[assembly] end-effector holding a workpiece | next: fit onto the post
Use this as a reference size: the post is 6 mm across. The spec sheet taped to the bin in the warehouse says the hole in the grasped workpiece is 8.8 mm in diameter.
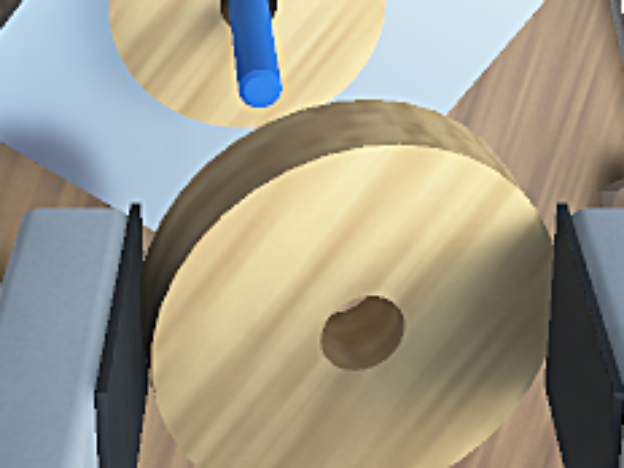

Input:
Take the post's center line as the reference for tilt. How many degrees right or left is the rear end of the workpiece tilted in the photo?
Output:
9° right.

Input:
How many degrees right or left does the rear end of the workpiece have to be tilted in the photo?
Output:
9° left.

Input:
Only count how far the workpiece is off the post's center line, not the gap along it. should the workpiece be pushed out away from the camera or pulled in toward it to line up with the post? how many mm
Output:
pushed out away from the camera, 1.9 mm

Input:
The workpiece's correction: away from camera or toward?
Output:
Away from the camera.

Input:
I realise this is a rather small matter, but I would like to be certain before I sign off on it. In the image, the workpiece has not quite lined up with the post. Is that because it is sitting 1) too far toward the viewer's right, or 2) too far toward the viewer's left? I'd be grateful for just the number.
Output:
1

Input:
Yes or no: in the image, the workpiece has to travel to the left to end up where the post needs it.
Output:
Yes

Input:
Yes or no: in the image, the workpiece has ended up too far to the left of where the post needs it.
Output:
No
